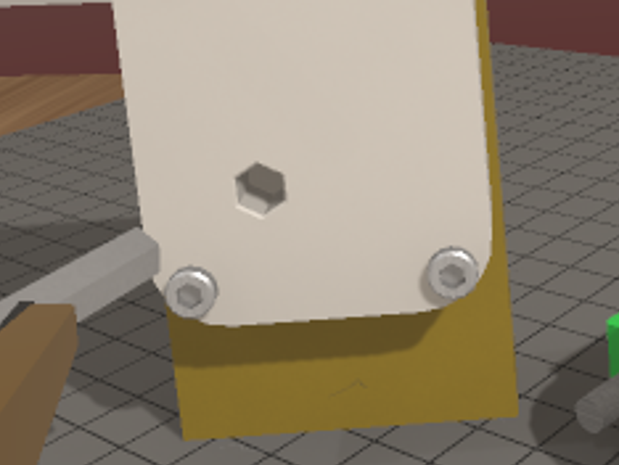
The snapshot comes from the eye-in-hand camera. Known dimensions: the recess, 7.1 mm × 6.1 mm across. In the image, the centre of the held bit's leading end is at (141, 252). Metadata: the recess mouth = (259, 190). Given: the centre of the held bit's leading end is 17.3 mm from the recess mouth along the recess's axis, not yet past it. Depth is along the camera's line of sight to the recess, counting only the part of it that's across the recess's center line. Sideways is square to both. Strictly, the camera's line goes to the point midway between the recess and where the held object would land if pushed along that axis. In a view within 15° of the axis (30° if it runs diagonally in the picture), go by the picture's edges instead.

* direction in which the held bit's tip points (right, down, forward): [0.39, -0.17, 0.90]
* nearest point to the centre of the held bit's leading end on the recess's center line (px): (232, 242)
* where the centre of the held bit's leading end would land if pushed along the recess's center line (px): (177, 200)
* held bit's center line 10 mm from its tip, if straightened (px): (116, 289)

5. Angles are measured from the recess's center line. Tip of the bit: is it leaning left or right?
Right.

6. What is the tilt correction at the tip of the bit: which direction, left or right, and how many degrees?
Left, 19°

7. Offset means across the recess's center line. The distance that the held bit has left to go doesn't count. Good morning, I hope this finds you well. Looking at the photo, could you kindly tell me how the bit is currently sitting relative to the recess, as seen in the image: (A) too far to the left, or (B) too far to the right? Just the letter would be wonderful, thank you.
A

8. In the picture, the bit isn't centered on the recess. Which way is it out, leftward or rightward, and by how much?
Leftward, 8.4 mm

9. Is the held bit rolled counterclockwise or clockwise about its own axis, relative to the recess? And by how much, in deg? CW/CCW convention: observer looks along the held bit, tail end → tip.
5° clockwise

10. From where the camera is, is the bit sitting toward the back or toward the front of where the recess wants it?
back

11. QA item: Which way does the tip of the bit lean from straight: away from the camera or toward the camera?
The tip leans 13° toward the camera.

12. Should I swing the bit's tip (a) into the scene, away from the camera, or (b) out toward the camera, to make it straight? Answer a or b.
a
